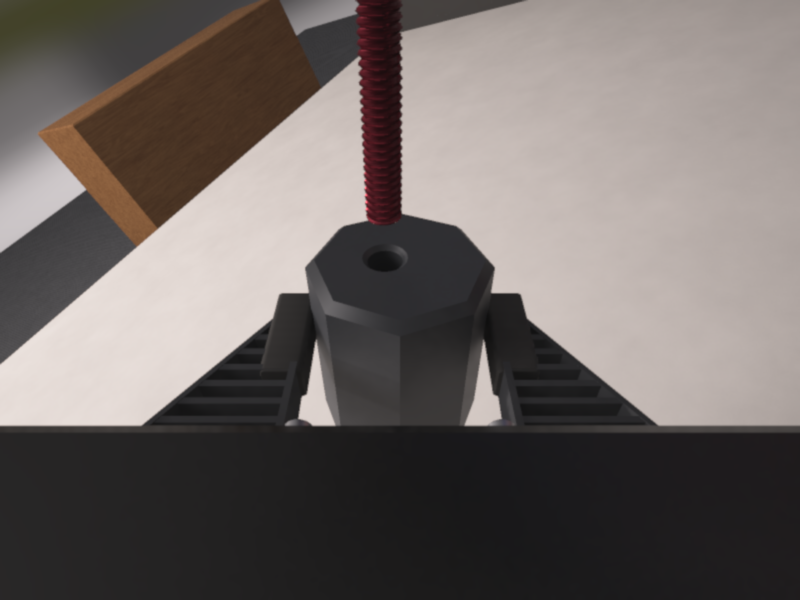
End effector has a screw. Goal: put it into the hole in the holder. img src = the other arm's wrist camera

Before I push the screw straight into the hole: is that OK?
Yes. It's lined up and straight, so push it straight in.
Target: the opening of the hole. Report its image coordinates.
[385, 257]
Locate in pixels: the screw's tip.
[384, 216]
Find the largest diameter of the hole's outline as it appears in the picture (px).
36 px
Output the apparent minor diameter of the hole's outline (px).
22 px
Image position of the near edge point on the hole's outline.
[385, 268]
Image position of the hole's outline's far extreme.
[384, 246]
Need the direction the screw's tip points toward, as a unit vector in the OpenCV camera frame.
[0.00, 0.74, 0.67]
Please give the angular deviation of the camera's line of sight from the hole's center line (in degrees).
52.6°
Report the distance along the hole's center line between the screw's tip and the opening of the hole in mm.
11 mm
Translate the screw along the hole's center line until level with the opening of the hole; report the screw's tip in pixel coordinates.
[385, 257]
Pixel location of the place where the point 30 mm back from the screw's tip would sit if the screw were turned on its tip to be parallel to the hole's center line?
[380, 72]
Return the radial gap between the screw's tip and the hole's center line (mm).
0 mm
